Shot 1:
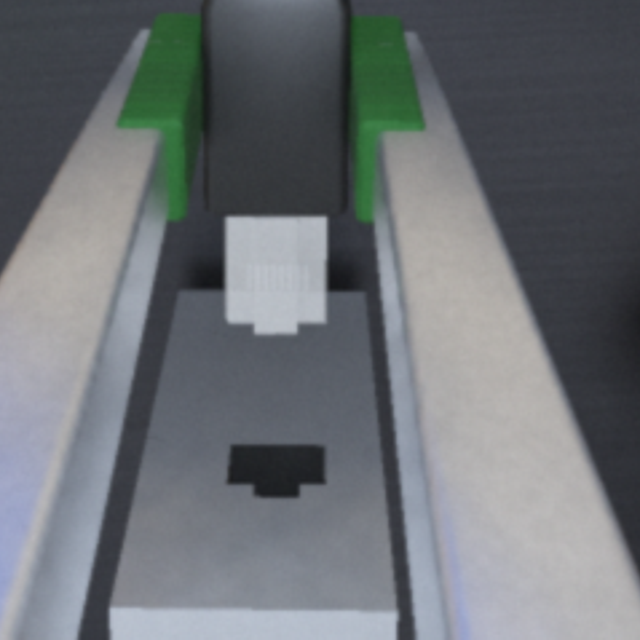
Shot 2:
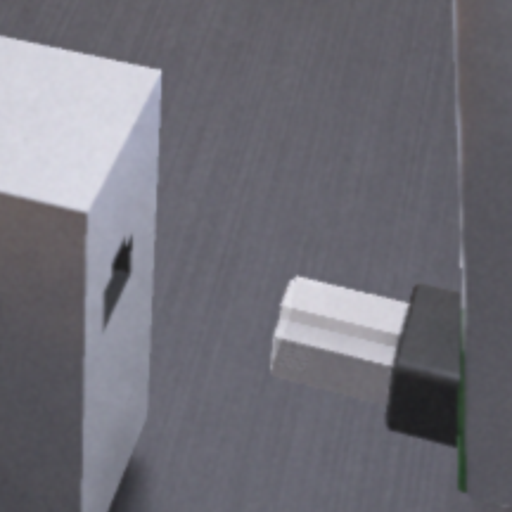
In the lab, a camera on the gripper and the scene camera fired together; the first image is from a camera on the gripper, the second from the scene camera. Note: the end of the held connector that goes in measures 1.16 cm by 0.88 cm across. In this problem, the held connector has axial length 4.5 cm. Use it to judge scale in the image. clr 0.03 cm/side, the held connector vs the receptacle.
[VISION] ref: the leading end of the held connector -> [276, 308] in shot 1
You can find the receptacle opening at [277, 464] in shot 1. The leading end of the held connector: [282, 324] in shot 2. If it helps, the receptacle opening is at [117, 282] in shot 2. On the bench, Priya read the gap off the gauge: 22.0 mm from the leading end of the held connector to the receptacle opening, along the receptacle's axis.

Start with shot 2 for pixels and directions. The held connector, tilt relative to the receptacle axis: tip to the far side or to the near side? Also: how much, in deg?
0 deg
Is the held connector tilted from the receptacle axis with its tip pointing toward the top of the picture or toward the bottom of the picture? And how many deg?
0 deg
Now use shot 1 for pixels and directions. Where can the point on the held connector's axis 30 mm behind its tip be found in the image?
[277, 74]
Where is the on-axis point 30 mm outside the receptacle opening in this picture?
[277, 250]
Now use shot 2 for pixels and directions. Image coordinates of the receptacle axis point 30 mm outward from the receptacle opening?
[344, 339]
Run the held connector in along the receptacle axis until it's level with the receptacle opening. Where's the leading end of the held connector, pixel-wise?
[117, 283]
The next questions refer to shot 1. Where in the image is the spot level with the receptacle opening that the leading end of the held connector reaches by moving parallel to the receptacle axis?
[276, 462]
